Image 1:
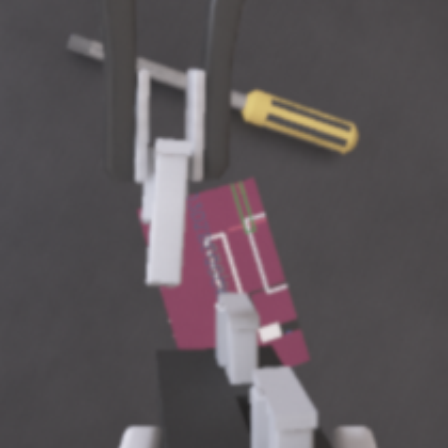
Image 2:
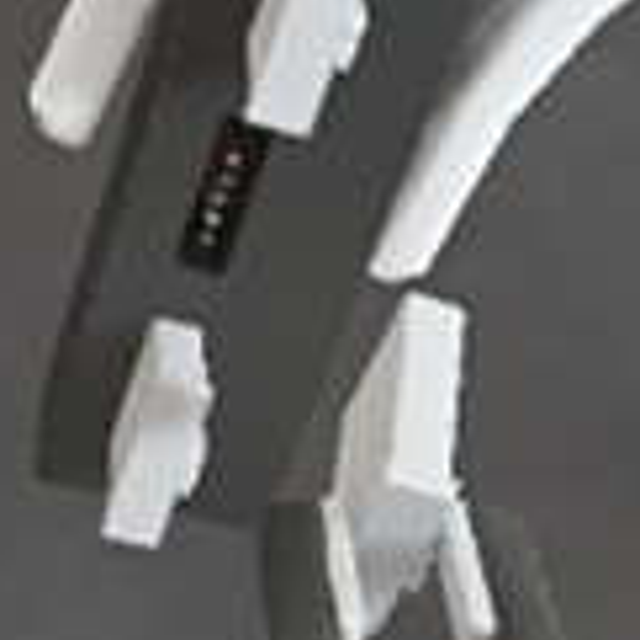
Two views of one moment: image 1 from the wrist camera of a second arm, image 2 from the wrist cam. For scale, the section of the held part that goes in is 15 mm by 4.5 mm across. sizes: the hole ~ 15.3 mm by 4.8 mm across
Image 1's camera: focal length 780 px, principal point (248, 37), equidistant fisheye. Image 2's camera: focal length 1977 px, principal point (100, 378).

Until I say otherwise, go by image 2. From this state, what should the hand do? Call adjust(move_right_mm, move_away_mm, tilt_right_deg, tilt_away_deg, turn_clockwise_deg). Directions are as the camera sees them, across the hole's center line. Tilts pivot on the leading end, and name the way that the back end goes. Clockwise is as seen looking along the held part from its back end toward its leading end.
adjust(-12.7, -5.9, 12, -12, 0)

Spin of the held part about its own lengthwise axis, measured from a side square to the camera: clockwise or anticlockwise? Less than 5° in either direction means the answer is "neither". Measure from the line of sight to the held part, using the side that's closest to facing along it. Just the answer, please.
Clockwise

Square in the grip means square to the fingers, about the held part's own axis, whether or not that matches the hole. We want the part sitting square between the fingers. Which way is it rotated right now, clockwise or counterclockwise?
Right now it's rotated clockwise, by 13.8°.
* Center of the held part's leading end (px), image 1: (162, 284)
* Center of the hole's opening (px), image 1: (257, 412)
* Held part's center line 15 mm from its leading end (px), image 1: (168, 185)
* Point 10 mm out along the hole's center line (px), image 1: (256, 353)
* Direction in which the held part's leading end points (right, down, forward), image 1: [-0.04, 0.94, -0.34]
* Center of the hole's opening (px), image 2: (223, 197)
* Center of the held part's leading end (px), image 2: (401, 363)
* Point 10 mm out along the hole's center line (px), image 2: (227, 251)
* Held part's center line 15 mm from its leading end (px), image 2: (385, 506)
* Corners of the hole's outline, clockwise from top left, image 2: (223, 112), (277, 126), (223, 278), (171, 264)
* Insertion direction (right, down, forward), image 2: [0.02, -0.53, 0.85]
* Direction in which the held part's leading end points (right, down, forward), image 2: [0.18, -0.70, 0.69]
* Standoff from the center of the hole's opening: 22 mm
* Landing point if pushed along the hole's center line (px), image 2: (375, 235)
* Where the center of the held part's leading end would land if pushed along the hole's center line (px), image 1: (167, 418)
